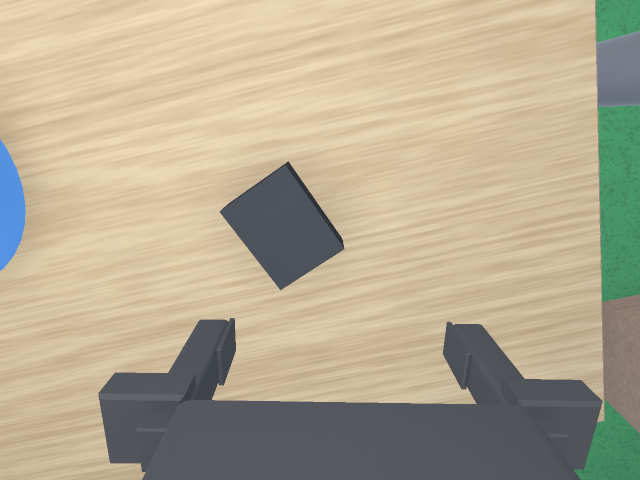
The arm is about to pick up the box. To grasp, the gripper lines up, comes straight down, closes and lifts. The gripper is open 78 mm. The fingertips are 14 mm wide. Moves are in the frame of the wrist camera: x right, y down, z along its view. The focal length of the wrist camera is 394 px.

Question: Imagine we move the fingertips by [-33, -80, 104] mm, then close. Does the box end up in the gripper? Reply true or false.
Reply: false

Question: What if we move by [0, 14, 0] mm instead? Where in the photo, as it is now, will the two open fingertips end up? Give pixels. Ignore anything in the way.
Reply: [235, 370] and [444, 373]

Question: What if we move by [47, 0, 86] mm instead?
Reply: [346, 299] and [477, 302]

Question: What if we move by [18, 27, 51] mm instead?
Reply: [293, 362] and [448, 365]
